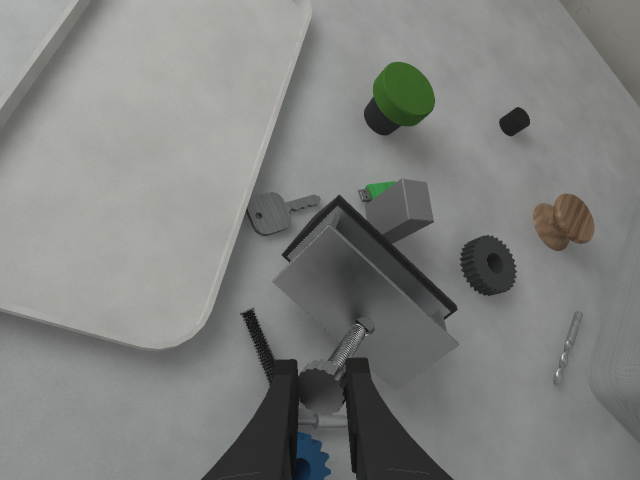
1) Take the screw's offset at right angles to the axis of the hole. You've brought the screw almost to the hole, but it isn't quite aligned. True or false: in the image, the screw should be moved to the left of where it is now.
False
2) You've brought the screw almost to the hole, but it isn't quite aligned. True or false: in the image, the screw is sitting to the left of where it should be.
True
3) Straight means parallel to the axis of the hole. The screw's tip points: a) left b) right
b
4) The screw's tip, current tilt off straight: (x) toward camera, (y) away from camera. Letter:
y
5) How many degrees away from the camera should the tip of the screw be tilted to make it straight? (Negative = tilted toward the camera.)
-4.8°
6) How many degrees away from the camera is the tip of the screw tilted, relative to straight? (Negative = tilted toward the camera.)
4.8°
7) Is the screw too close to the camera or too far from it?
Too far
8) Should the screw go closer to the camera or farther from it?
Closer
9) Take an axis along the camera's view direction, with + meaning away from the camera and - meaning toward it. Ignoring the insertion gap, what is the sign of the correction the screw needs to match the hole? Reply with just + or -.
-
